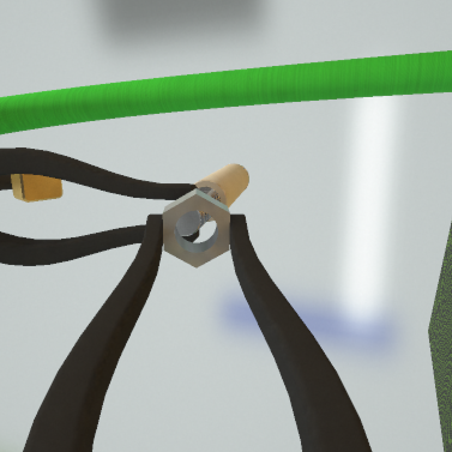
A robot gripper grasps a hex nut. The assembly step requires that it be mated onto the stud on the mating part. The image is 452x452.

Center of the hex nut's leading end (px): (196, 223)
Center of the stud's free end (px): (183, 219)
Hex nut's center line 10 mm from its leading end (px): (196, 229)
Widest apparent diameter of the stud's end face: 34 px
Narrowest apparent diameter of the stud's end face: 31 px
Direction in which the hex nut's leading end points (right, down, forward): [0.00, -0.25, 0.97]
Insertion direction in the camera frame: [0.25, -0.24, 0.94]
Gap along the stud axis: 0.4 cm
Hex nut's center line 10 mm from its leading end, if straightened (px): (190, 229)
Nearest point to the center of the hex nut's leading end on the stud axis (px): (180, 221)
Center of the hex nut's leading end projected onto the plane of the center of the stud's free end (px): (198, 221)

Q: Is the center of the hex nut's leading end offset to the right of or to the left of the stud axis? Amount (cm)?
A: Right, 0.7 cm

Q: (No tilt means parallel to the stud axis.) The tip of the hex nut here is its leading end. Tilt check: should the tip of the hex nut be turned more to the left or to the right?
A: right

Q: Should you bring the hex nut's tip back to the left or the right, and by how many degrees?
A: The right, 14°

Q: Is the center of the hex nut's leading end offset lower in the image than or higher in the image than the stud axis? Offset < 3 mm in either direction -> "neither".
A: neither
